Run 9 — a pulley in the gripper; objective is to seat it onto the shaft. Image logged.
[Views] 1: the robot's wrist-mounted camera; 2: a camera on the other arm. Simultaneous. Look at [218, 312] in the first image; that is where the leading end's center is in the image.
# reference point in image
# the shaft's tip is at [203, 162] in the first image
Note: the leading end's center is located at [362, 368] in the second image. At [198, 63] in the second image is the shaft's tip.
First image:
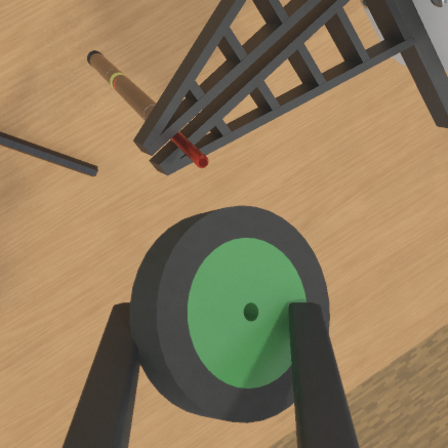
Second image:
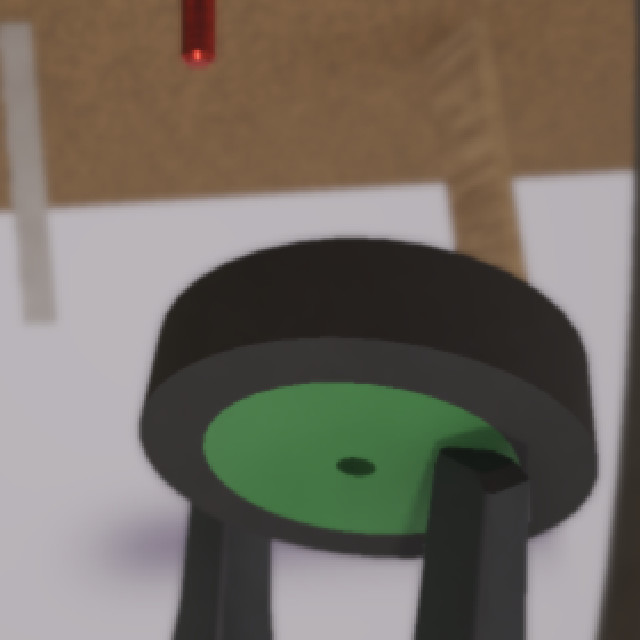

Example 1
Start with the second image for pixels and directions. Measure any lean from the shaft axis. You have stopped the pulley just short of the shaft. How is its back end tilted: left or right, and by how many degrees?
Left, 6°

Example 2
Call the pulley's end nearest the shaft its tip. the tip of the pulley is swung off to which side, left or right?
right

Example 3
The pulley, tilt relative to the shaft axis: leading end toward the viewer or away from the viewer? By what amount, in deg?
away, 31°

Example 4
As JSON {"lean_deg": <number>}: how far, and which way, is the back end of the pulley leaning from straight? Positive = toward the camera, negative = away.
{"lean_deg": 31}

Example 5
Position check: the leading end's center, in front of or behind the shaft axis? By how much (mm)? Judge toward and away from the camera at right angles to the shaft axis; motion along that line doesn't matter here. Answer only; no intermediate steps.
behind, 20.0 mm

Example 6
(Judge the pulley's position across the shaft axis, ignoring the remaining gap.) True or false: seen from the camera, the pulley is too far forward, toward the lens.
False
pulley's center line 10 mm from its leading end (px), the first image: [247, 312]
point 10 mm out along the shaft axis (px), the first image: [217, 176]
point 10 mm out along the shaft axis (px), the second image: [199, 178]
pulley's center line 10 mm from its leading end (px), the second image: [356, 456]
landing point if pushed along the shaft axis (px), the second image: [356, 125]
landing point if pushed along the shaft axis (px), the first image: [184, 261]

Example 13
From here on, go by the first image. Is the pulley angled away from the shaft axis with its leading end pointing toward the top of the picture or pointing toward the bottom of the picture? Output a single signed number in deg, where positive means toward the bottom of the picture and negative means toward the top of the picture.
25

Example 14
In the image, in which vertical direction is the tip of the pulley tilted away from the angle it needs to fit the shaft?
Down
